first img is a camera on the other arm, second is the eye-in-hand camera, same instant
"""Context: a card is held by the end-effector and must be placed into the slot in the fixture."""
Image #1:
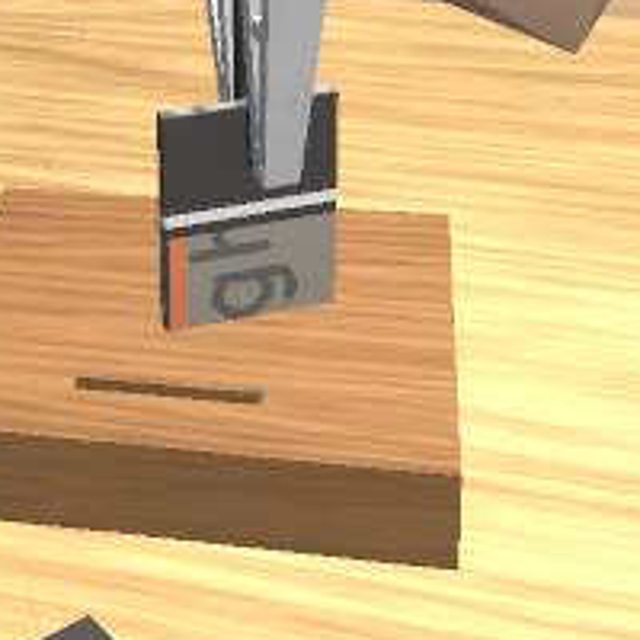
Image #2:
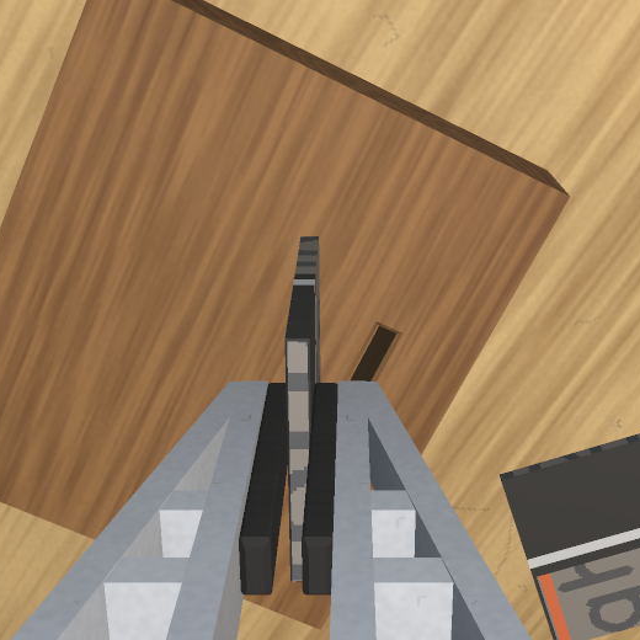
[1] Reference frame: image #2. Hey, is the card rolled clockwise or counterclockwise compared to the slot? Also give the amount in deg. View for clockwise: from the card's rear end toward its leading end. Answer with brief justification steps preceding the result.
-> Across its leading end, its midline runs from (302, 333) to (320, 333)
Matched to the slot, that would run from (303, 329) to (319, 336)
So it's rolled about 26° counterclockwise
So: Counterclockwise, 26°
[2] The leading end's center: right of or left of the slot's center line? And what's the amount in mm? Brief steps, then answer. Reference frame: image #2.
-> Leading end at (311, 333), slot at (344, 410)
Gap along the axis ≈ 6.2 mm
Pushed straight in, it lands at (313, 314)
Its miss has a component of 36.5 px left
Scale that way ≈ 7.86 px/mm
Offset = 36.5 / 7.86 = 4.6 mm
So: Left, 4.6 mm
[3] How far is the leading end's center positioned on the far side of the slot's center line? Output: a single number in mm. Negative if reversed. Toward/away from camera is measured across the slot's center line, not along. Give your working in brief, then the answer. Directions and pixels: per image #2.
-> Image #2: leading end at (311, 333), slot at (344, 410)
Image #1: leading end at (248, 312), slot at (165, 387)
Let g be the gap along the axis, d the offset away from image #2's camera, and s the offset to the right in image #2
s ≈ -4.7 mm
In image #2 it looks -9.0 mm out along the axis: 0.45 g + 0.89 d + 0.04 s = -9.0
In image #1 it looks 9.6 mm out along the axis: 0.8 g - 0.15 d - 0.58 s = 9.6
Solving: g = 6.2 mm, d = -13.0 mm
So: -13.0
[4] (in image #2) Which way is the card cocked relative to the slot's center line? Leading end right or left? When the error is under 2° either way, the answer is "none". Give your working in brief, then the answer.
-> Leading end at (311, 333)
30 mm back along its center line: (300, 455)
If it were straight, that would be at (298, 459)
The difference has a component of 2.2 px right
At about 11.15 px/mm, that's 2.2 / 11.15 = 0.2 mm
Its rear end leans asin(0.2 / 30) = 0° that way
So: none
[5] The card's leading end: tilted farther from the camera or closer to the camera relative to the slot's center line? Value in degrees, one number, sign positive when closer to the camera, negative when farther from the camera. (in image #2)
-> -1
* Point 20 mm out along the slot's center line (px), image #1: (160, 257)
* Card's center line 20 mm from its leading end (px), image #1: (248, 182)
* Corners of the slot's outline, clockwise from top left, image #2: (377, 326), (396, 335), (313, 488), (295, 480)
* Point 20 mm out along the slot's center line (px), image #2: (343, 492)
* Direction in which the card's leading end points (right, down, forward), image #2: [-0.01, -0.32, 0.95]
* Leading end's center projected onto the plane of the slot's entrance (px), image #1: (249, 351)
